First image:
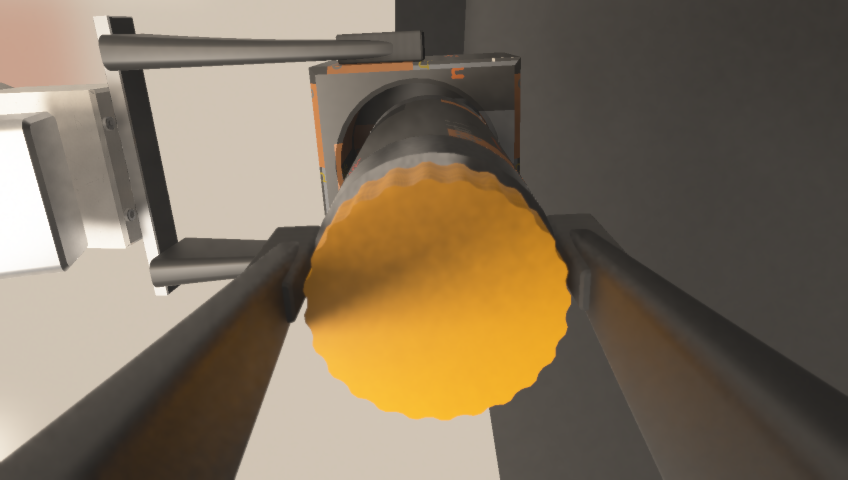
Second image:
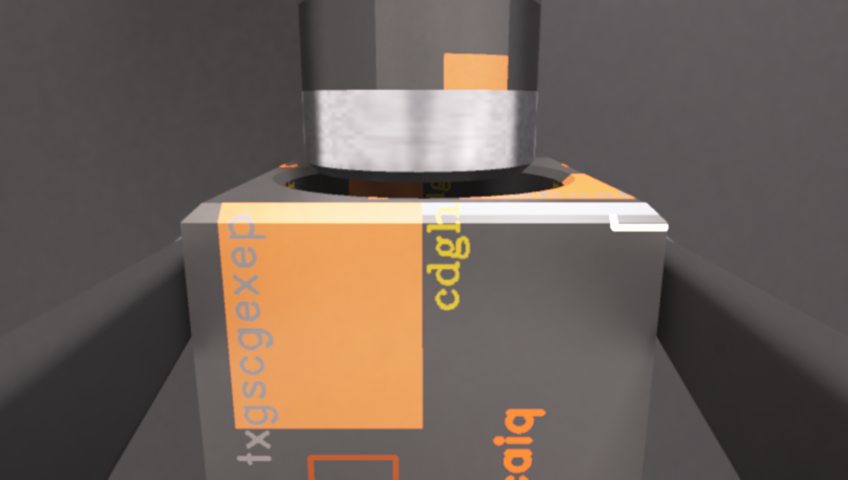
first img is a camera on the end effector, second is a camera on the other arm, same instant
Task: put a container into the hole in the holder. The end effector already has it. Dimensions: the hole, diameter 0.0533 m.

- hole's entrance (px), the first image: (418, 164)
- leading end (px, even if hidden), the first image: (430, 161)
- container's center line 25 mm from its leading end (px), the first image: (431, 179)
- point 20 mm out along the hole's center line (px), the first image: (417, 178)
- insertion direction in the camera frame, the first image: [0.00, -0.34, 0.94]
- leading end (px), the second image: (420, 168)
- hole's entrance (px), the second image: (423, 174)
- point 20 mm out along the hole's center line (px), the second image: (423, 65)
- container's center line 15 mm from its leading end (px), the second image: (419, 90)
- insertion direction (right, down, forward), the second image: [0.00, 0.97, 0.24]
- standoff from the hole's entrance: 0.7 mm
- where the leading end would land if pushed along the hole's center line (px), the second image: (420, 171)
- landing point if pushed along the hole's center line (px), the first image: (430, 161)
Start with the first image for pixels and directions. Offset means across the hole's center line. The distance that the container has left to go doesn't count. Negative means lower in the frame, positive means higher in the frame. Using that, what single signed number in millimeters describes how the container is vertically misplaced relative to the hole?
+0.9 mm
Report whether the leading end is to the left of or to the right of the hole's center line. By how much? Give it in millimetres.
4.1 mm right
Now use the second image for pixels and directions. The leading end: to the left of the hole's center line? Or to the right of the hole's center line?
left
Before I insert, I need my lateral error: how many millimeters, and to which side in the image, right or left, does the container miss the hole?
0.7 mm, left
